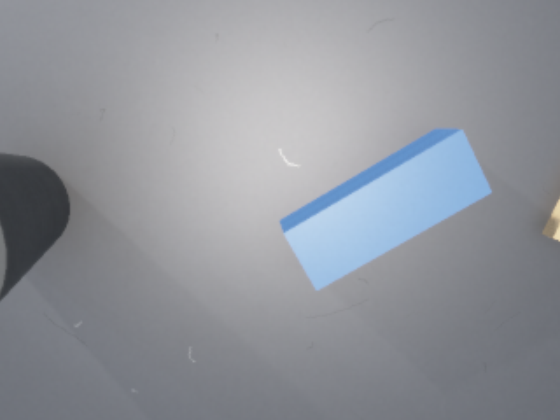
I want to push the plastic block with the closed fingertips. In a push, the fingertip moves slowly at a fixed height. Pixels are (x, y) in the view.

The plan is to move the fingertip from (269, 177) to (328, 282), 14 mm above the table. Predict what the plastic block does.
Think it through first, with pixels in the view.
In the view, it goes mostly down.
The center of mass is at (377, 207).
The push's line passes left of the center of mass.
Pushing down, left of the center of mass, turns it counterclockwise.
Answer: It slides, and turns counterclockwise by about 45° (seen from above).
